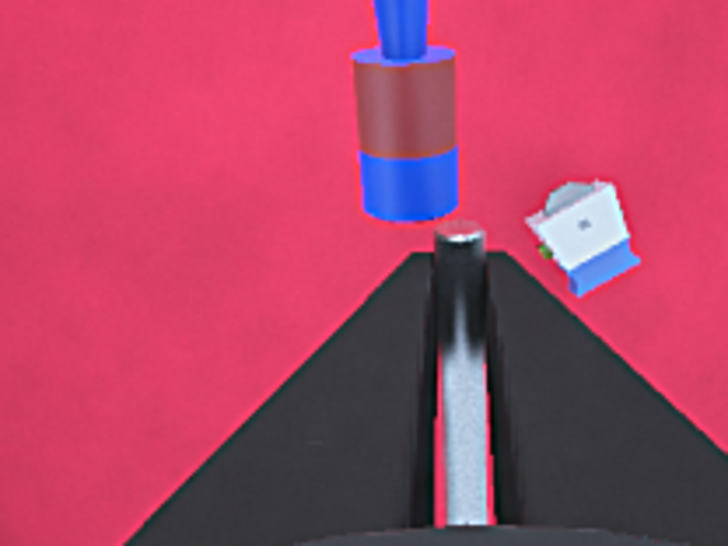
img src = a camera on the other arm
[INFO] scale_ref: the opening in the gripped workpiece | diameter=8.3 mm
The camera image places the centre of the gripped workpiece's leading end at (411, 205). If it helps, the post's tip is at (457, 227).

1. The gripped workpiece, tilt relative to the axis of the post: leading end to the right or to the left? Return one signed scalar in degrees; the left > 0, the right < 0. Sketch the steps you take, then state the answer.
Leading end at (411, 205)
20 mm back along its center line: (404, 66)
If it were straight, that would be at (403, 66)
The difference has a component of 0.5 px to the right
At about 7.44 px/mm, that's 0.5 / 7.44 = 0.1 mm
Its tail end leans asin(0.1 / 20) = 0° that way
=> 0
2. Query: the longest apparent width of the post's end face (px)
45
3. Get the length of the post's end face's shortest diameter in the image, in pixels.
17
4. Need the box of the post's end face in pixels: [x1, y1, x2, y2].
[435, 219, 480, 236]
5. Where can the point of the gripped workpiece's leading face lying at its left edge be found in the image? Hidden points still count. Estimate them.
(363, 207)
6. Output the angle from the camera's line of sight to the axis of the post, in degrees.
68
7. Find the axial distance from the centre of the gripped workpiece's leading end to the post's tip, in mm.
3.7
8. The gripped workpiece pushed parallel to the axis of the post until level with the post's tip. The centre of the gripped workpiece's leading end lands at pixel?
(412, 228)
